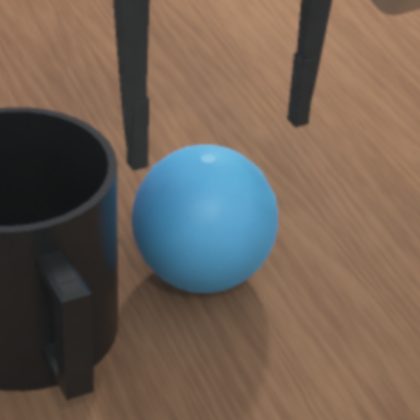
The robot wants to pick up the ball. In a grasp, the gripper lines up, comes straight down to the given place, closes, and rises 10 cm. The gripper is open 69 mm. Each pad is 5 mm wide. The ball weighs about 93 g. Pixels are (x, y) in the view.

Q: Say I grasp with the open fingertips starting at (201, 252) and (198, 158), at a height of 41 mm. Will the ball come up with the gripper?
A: Yes.
